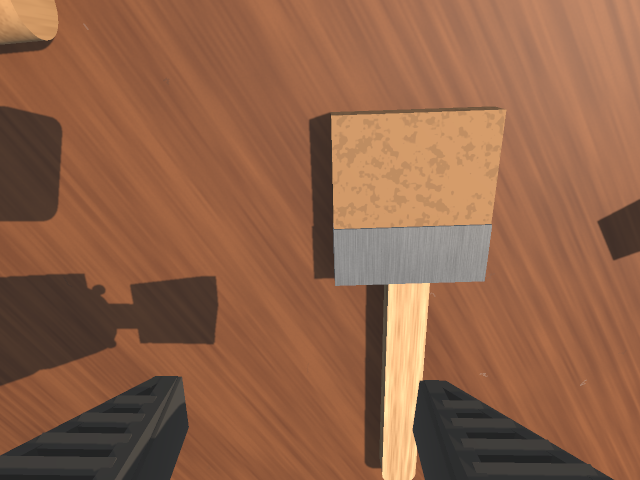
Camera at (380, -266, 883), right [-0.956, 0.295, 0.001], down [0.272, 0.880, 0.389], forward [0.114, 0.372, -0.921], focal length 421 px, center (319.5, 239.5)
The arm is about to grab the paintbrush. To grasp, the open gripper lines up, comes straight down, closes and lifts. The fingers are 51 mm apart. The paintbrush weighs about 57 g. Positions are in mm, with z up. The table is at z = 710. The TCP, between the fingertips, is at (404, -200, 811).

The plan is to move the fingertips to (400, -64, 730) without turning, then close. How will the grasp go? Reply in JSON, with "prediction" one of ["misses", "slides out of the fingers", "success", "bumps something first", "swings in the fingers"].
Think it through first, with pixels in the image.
Open fingertips: (347, 477) and (445, 479)
Their height above the table: 20 mm
Way in: clear.
Between the pads: nothing. They close 8 mm short of it.
Answer: {"prediction": "misses"}

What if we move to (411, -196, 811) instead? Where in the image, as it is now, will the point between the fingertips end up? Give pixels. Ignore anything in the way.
(277, 423)

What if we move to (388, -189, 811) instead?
(385, 424)

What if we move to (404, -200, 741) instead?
(308, 264)

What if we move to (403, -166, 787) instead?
(341, 424)
